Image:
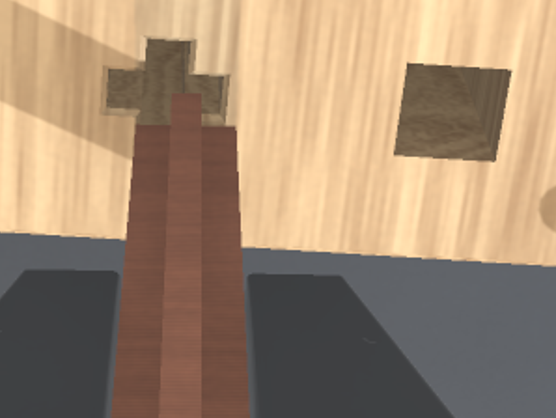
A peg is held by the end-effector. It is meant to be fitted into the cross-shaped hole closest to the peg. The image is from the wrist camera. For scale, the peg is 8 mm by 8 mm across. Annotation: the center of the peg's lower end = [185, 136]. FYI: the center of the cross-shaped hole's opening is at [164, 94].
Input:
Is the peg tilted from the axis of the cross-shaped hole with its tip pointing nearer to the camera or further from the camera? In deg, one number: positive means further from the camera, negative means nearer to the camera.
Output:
+2
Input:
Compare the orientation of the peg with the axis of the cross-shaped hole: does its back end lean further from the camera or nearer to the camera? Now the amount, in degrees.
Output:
nearer, 2 deg
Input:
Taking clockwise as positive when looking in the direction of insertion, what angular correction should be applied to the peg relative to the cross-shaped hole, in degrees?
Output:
3°
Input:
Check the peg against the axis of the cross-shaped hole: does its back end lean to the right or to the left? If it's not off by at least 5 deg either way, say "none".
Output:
none
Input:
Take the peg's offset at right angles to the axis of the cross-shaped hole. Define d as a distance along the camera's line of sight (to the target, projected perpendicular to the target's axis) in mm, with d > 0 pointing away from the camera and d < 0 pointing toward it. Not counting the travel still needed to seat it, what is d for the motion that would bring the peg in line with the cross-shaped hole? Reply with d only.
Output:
-4
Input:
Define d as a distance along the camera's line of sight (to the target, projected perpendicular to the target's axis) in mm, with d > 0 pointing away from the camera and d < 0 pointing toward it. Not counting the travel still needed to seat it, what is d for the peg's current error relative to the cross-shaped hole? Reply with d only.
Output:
4
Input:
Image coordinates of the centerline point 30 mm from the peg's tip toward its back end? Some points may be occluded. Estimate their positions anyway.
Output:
[181, 351]
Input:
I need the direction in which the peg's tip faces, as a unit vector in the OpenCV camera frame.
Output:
[0.01, -0.40, 0.92]
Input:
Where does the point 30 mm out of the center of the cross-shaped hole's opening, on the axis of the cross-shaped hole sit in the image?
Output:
[161, 312]
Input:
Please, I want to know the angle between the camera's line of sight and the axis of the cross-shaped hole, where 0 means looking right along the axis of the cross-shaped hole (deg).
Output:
27 deg
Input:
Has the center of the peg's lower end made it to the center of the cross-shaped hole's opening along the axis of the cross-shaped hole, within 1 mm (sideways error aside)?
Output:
yes
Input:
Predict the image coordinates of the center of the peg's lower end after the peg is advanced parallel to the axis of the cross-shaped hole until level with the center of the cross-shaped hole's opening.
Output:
[185, 134]
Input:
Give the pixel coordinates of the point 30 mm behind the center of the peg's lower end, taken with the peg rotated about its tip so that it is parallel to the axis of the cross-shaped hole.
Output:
[188, 362]
